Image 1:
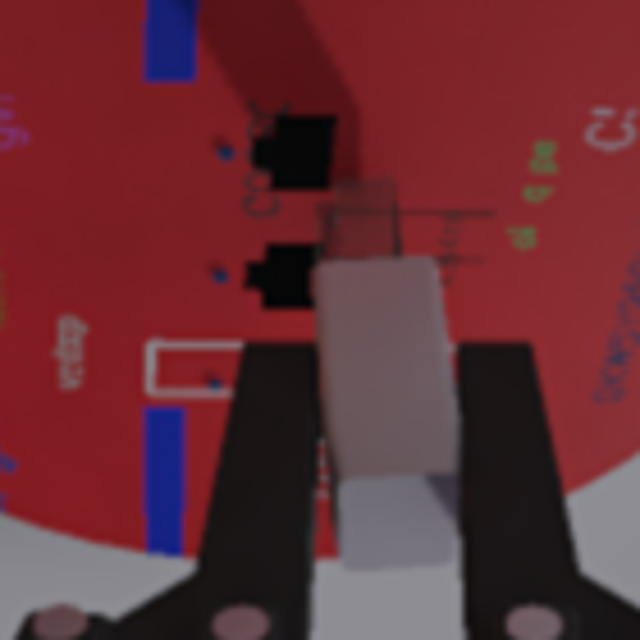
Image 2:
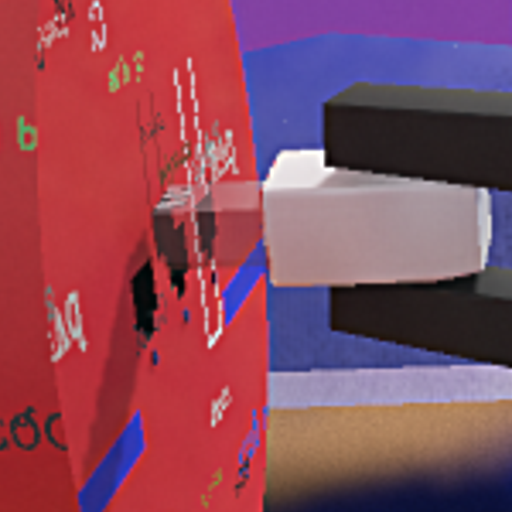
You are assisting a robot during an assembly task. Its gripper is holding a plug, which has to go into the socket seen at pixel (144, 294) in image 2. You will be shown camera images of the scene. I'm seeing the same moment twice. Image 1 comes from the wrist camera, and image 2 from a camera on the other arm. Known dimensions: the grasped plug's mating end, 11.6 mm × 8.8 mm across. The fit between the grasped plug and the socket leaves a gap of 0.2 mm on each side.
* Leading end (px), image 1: (364, 213)
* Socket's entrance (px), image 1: (302, 153)
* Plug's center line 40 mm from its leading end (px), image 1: (396, 501)
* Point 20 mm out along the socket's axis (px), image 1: (310, 288)
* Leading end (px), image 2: (163, 223)
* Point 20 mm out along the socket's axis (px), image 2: (296, 290)
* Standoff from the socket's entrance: 2 mm
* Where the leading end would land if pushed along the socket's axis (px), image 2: (149, 224)
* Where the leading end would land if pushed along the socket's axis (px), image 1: (363, 201)

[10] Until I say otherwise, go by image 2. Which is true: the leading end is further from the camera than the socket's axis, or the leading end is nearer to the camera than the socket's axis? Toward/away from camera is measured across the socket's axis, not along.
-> Further

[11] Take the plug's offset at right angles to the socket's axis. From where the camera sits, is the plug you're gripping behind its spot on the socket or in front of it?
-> Behind

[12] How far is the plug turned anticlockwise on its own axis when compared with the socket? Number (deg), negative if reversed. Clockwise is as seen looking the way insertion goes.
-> 6

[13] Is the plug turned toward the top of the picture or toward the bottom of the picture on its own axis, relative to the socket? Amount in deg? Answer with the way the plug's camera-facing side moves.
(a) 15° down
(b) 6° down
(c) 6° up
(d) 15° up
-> b

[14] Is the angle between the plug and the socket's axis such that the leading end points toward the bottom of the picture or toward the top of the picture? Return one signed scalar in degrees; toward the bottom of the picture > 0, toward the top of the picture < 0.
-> 1

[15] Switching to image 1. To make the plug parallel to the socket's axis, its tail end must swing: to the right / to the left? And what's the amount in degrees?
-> Left, 1°

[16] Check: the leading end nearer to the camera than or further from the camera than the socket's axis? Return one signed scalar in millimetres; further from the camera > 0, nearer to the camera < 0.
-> 8

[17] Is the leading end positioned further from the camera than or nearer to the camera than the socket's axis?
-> Further
